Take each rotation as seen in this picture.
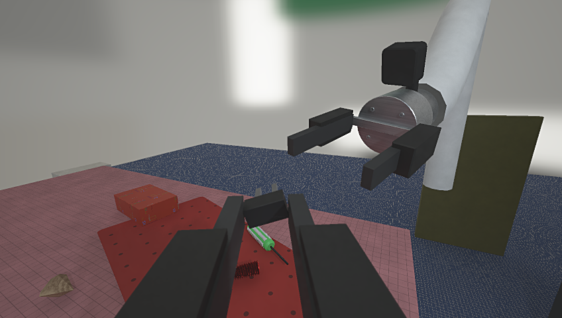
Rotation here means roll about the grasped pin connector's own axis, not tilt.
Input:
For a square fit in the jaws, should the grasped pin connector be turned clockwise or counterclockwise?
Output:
Clockwise
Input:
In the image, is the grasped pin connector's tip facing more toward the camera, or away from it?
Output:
Away
